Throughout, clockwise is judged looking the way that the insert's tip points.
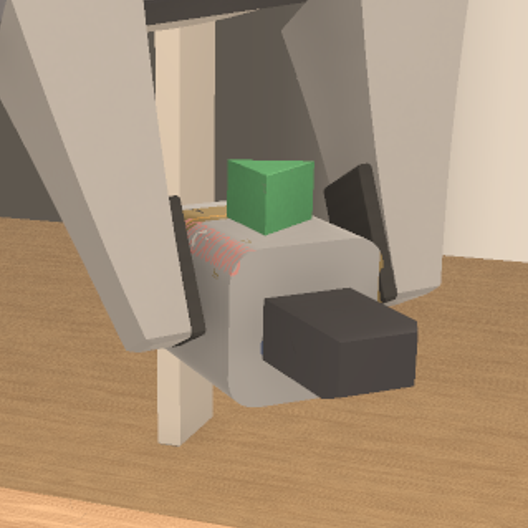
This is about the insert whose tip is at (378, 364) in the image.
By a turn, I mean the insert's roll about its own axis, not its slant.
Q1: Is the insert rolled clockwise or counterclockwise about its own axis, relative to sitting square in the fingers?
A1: counterclockwise
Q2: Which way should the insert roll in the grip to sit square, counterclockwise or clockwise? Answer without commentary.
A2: clockwise
